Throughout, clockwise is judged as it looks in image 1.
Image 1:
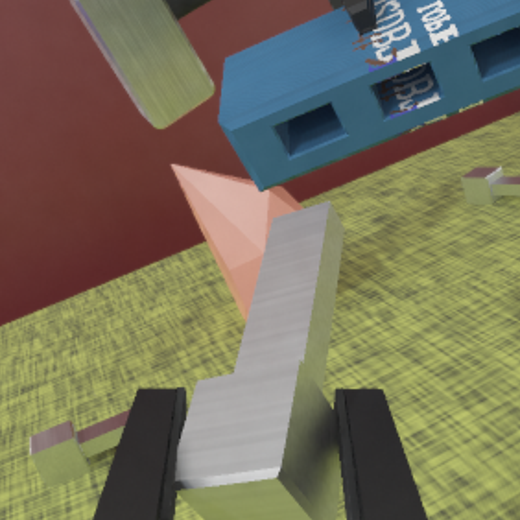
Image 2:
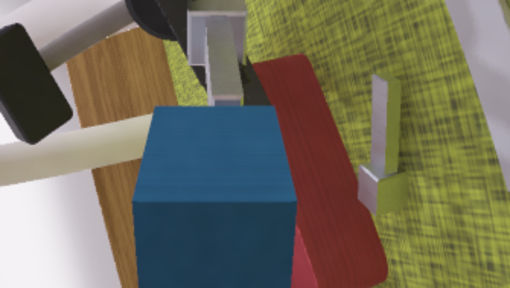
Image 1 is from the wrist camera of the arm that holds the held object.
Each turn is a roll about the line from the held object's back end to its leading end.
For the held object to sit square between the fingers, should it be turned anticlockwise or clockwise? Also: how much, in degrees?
27° clockwise
